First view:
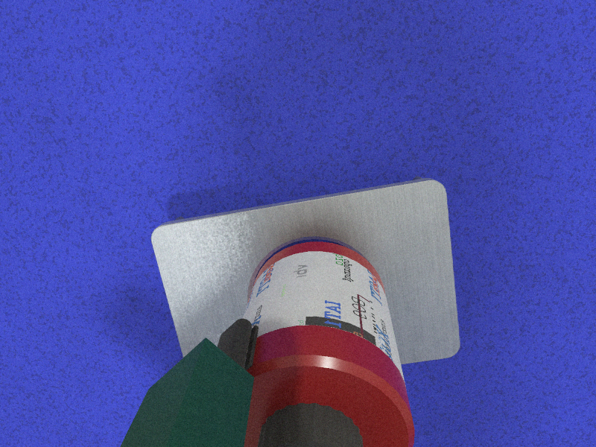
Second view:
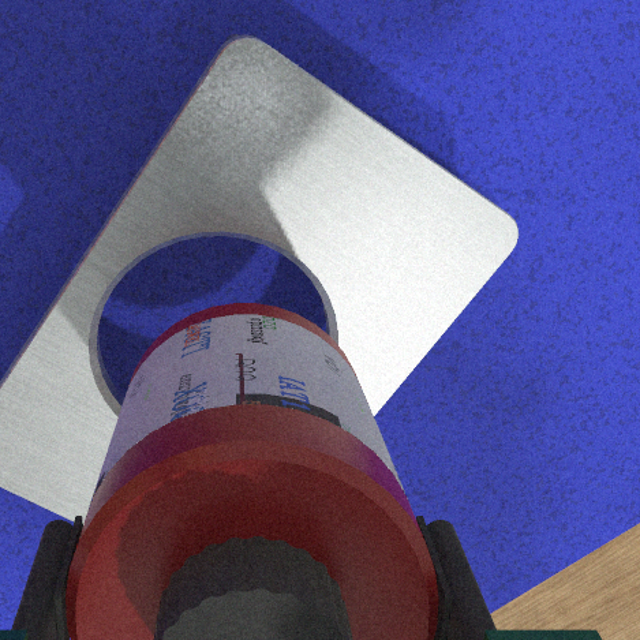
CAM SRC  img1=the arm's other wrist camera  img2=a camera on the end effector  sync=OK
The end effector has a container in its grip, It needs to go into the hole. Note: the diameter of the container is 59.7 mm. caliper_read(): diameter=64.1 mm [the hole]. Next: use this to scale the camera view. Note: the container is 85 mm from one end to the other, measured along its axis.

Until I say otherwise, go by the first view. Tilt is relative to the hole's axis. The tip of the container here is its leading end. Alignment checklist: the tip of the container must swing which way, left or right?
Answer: left
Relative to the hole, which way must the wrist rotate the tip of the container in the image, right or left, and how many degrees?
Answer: Left, 3 degrees
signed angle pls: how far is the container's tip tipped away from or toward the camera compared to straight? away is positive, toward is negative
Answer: -9°
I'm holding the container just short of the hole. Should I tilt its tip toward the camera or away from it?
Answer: Away from the camera.
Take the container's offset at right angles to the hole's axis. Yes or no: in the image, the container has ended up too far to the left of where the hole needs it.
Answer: No
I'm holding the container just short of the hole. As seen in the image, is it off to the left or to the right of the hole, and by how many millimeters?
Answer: To the right, 1.8 mm
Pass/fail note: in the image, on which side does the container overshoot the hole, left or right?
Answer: Right
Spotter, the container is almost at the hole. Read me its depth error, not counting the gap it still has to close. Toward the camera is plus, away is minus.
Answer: +10.0 mm
